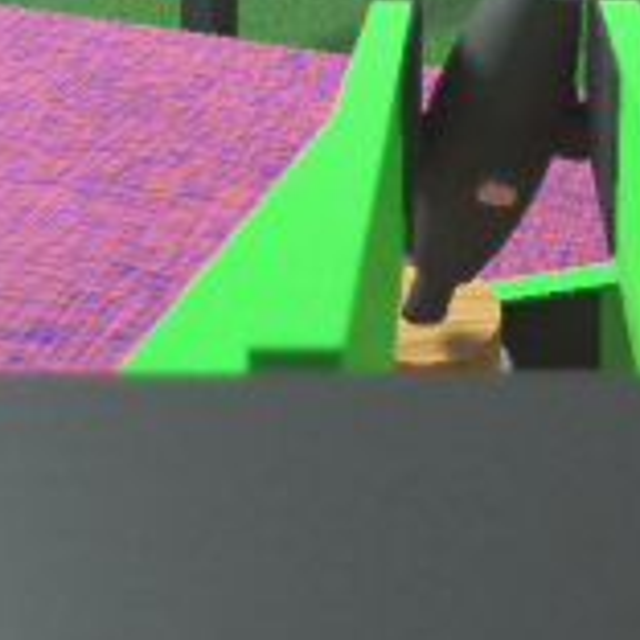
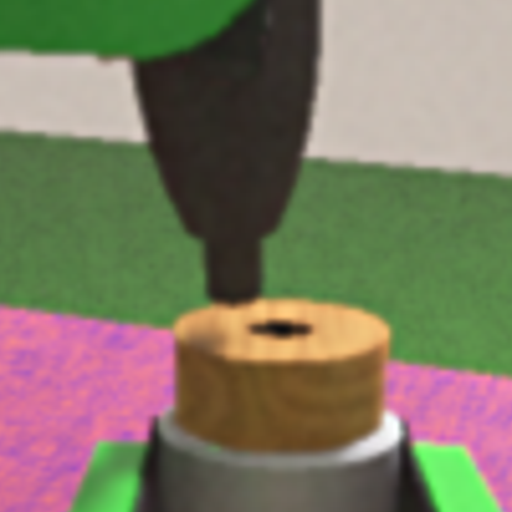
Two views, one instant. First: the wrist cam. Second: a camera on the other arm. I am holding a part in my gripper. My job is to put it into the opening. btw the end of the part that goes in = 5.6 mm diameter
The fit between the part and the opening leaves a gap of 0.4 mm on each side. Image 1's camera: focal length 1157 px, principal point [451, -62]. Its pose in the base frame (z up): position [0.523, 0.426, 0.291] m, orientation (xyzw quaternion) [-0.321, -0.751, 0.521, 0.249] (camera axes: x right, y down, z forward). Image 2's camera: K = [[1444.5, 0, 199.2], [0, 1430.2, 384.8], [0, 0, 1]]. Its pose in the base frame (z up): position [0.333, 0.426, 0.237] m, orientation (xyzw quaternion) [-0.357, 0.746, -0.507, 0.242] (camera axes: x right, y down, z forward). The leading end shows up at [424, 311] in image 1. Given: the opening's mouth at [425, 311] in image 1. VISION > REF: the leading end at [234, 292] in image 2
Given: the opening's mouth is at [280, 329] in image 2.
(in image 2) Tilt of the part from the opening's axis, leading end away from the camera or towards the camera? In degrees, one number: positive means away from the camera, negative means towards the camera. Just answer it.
18.0

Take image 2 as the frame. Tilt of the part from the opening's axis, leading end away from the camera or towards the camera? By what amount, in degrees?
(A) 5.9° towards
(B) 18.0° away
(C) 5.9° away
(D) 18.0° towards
B

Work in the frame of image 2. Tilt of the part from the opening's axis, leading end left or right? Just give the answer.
right

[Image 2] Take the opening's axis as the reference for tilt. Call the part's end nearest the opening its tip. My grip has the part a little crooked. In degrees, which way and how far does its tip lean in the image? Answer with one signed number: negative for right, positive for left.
-2.0°

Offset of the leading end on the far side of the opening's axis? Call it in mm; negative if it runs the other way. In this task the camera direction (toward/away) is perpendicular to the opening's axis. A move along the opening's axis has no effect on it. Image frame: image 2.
0.4

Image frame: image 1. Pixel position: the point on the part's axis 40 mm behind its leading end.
[523, 40]

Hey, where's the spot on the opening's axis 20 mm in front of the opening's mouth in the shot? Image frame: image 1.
[421, 180]

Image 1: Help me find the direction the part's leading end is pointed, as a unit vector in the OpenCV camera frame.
[-0.30, 0.90, 0.33]

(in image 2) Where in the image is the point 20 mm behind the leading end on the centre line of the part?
[226, 95]

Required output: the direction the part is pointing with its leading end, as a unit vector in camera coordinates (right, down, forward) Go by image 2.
[0.05, 0.80, 0.59]

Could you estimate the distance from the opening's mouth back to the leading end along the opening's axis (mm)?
3.4 mm

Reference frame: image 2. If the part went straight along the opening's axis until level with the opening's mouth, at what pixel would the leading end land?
[234, 327]

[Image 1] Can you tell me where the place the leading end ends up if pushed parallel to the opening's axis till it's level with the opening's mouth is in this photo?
[424, 332]
